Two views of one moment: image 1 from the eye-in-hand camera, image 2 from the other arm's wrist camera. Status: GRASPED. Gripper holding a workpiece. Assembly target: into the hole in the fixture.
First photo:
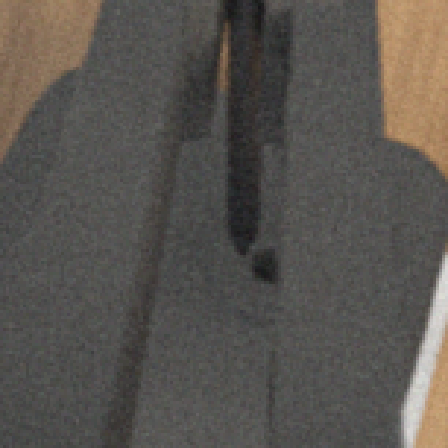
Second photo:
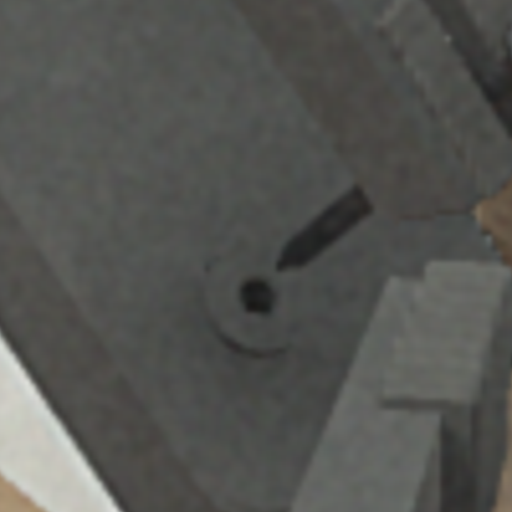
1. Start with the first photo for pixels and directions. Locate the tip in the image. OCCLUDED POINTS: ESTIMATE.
(242, 256)
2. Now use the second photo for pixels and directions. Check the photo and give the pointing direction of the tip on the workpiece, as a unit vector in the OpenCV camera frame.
[-0.56, 0.27, 0.78]
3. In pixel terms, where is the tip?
(277, 268)
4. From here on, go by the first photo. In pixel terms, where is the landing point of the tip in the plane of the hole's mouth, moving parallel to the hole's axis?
(242, 266)
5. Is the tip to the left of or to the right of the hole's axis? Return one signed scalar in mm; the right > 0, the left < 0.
-3.6
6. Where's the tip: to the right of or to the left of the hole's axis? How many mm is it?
3.6 mm left
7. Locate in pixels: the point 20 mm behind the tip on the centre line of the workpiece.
(244, 159)
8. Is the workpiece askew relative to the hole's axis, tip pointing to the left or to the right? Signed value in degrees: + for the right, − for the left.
1
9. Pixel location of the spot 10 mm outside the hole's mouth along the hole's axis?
(274, 217)
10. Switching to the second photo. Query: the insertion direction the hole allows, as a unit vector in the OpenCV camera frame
[-0.55, 0.26, 0.80]
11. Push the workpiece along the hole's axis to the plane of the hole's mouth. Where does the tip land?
(270, 274)
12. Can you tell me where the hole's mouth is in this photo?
(260, 296)
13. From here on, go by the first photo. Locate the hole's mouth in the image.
(270, 262)
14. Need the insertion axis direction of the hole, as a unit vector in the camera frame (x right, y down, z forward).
[-0.03, 0.69, 0.72]
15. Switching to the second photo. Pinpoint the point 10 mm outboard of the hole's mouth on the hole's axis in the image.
(290, 272)
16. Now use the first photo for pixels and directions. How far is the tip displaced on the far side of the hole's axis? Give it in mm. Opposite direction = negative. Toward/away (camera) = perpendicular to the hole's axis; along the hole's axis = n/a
-0.9
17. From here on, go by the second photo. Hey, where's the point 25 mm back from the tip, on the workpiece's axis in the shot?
(361, 200)
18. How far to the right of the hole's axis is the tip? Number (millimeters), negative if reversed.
1.3
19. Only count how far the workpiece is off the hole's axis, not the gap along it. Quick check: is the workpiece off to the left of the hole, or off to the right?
It's off to the right.
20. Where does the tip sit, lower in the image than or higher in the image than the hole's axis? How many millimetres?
3.4 mm higher
